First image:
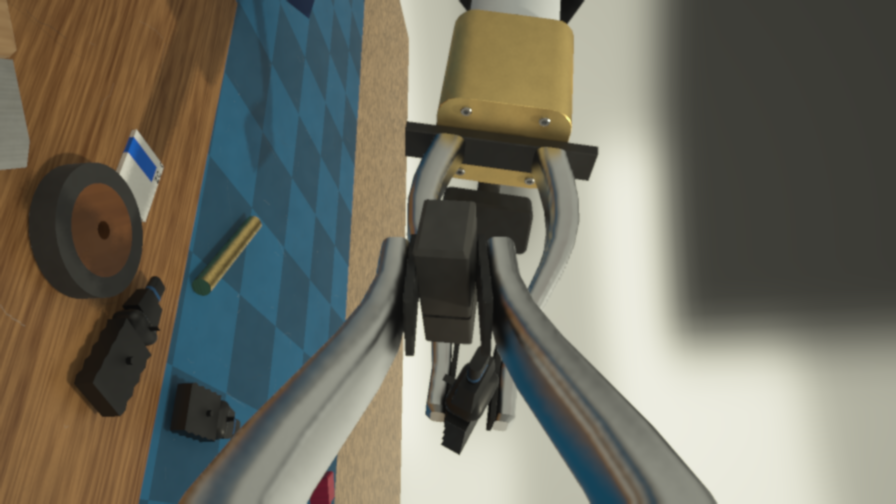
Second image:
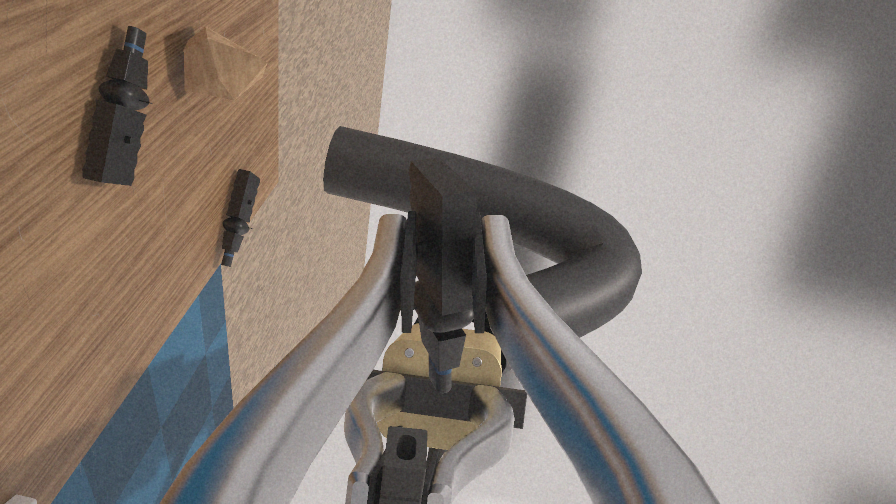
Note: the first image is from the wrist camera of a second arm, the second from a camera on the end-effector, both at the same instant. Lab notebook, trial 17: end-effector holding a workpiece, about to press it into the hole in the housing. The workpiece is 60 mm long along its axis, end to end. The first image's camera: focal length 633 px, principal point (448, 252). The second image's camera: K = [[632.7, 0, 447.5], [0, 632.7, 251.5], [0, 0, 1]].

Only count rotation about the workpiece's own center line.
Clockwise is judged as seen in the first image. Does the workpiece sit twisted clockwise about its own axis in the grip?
yes
